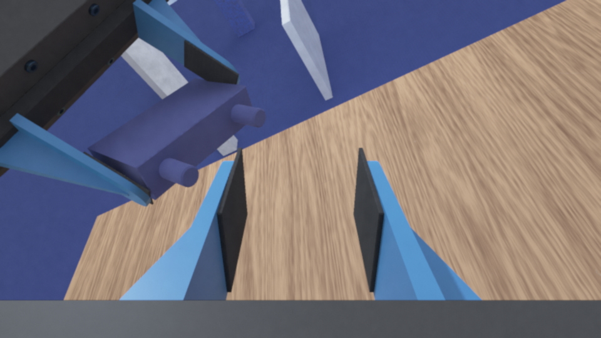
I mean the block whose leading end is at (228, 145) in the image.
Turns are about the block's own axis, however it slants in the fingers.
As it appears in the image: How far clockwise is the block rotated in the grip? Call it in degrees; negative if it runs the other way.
+15

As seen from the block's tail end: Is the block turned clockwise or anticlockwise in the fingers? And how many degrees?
15° anticlockwise

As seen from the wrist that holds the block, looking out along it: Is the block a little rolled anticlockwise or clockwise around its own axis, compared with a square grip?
anticlockwise

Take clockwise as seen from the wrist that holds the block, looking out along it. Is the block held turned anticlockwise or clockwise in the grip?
anticlockwise
